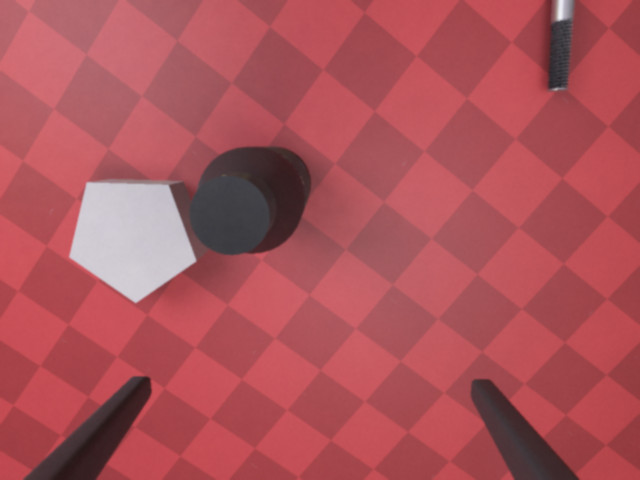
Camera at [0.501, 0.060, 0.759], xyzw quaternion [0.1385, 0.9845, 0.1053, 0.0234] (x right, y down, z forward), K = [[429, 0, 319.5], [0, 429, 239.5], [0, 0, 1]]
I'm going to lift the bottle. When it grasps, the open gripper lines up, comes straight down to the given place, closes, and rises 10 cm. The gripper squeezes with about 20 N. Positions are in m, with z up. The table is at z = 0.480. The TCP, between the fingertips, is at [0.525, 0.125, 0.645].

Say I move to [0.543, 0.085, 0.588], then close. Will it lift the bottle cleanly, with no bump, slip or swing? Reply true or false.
false

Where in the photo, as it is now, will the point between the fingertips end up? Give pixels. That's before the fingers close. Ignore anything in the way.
[245, 236]
